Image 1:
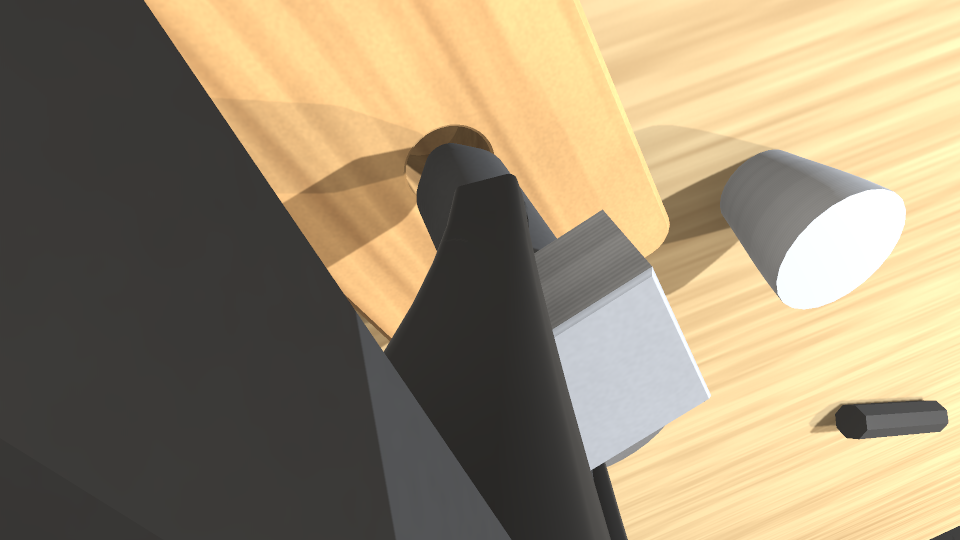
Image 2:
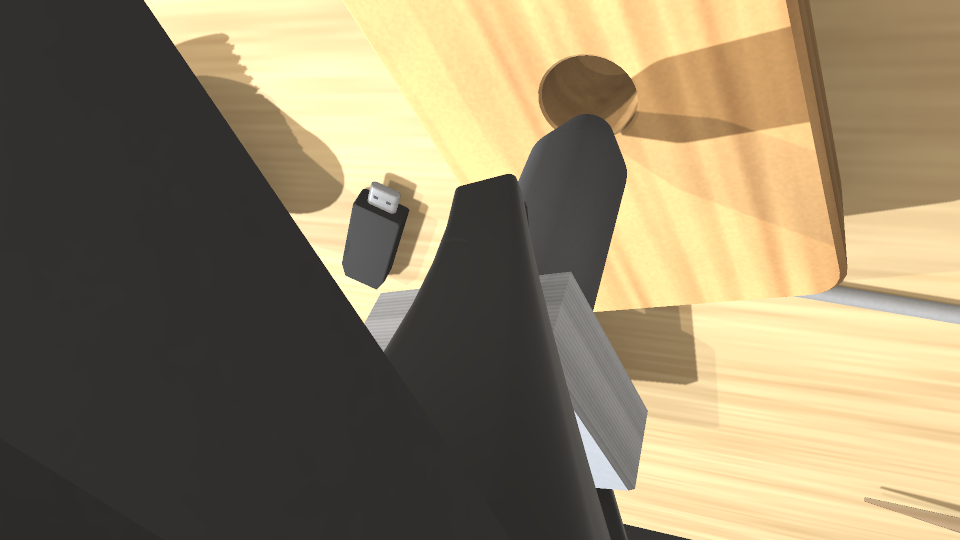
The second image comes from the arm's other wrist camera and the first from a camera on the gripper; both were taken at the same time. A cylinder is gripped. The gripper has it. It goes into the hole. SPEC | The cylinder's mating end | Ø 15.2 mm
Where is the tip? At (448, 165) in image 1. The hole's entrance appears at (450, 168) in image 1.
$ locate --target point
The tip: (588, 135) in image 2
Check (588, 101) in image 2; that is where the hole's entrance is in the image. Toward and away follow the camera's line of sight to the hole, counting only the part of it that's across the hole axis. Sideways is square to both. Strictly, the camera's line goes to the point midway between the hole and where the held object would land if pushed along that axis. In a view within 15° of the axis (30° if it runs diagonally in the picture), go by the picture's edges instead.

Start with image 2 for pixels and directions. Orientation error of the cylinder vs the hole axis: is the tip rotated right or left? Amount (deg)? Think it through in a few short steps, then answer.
Tip at (588, 135)
30 mm back along its center line: (542, 271)
If it were straight, that would be at (542, 271)
The difference has a component of 0.0 px left
At about 7.64 px/mm, that's 0.0 / 7.64 = 0.0 mm
Its tail end leans asin(0.0 / 30) = 0° that way
Final answer: 0°
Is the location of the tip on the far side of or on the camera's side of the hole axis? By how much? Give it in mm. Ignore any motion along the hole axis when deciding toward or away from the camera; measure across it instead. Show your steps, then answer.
Image 2: tip at (588, 135), hole at (588, 101)
Image 1: tip at (448, 165), hole at (450, 168)
Let g be the gap along the axis, d the offset away from image 2's camera, and s the offset to the right in image 2
s ≈ 1.9 mm
In image 2 it looks 4.9 mm out along the axis: 0.57 g + 0.82 d - 0.01 s = 4.9
In image 1 it looks -0.7 mm out along the axis: 0.53 g - 0.71 d - 0.46 s = -0.7
Solving: g = 4.3 mm, d = 3.0 mm
Final answer: Far side, 3.0 mm
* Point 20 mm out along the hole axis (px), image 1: (485, 230)
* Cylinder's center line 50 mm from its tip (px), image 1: (571, 380)
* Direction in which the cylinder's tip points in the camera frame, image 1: [-0.31, -0.59, 0.75]
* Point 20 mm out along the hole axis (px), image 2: (559, 180)
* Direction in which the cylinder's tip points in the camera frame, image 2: [0.30, -0.73, 0.61]
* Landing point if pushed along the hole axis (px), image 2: (594, 119)
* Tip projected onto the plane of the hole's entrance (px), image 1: (441, 153)
